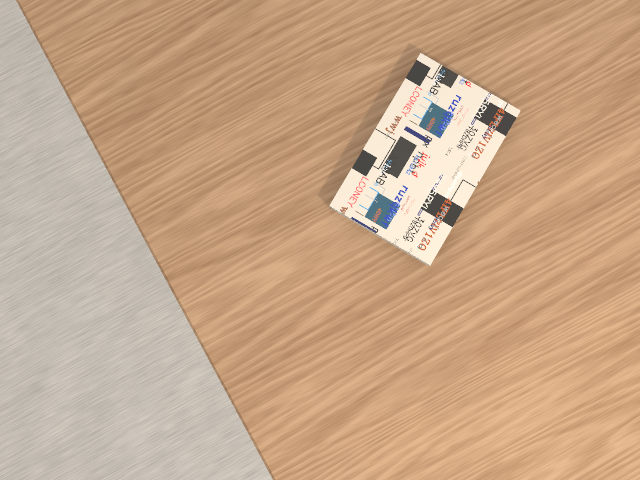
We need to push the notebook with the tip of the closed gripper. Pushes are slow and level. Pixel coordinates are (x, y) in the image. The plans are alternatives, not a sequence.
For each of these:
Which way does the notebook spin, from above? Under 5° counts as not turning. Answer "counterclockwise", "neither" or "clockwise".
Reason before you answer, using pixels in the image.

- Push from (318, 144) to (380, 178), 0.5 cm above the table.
Center of mass: (424, 159)
Looking along the push, its line passes 2.8 cm right of the center of mass.
Pushing on the right turns it counterclockwise.
Answer: counterclockwise

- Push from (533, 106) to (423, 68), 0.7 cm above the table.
Center of mass: (424, 159)
Looking along the push, its line passes 6.4 cm right of the center of mass.
Pushing on the right turns it counterclockwise.
Answer: counterclockwise

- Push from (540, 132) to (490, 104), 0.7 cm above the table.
Center of mass: (424, 159)
Looking along the push, its line passes 6.0 cm right of the center of mass.
Pushing on the right turns it counterclockwise.
Answer: counterclockwise

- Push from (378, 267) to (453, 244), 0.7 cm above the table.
Center of mass: (424, 159)
Looking along the push, its line passes 6.6 cm right of the center of mass.
Pushing on the right turns it counterclockwise.
Answer: counterclockwise

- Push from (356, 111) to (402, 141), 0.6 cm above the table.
Center of mass: (424, 159)
Looking along the push, its line passes 0.2 cm left of the center of mass.
That leaves almost no lever to turn it.
Answer: neither
